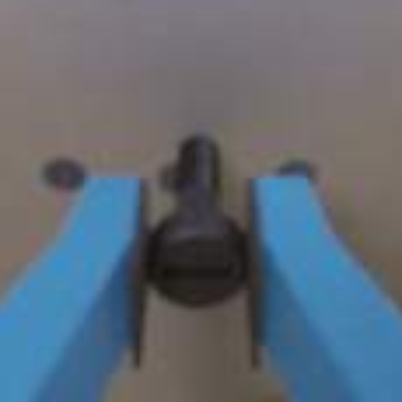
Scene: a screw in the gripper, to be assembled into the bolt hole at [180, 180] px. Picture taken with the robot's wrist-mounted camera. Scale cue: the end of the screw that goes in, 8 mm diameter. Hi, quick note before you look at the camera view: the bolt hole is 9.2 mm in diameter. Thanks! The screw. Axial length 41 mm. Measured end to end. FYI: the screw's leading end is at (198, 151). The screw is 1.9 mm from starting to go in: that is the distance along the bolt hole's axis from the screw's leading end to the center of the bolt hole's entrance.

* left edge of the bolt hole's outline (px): (156, 180)
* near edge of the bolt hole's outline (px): (180, 161)
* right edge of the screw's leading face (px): (218, 152)
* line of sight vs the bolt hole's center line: 35 deg
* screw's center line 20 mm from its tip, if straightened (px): (197, 213)

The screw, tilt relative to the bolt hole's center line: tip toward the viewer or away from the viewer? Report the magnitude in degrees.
6 deg away

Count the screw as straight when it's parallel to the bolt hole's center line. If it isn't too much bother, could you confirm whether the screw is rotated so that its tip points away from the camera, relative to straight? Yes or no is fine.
Yes

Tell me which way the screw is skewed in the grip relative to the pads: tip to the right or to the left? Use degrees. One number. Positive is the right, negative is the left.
0

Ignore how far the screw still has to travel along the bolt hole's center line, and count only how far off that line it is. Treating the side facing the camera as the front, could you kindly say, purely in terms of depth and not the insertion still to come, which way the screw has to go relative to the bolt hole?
Toward the back

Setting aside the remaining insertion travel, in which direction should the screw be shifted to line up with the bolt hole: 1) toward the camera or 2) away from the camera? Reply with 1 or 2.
2
